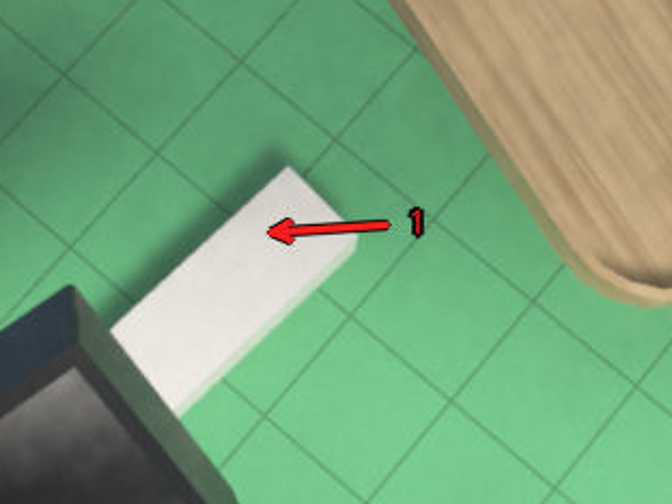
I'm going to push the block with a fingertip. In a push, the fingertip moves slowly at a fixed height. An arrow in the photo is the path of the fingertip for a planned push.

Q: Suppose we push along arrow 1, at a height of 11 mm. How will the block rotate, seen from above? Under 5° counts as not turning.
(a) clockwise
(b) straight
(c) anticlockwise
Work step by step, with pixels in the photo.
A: The push goes from (386, 225) to (272, 232).
In the photo, it goes mostly left.
The center of mass is at (225, 300).
The push's line passes above the center of mass.
Pushing left, above the center of mass, turns it counterclockwise.
Answer: c
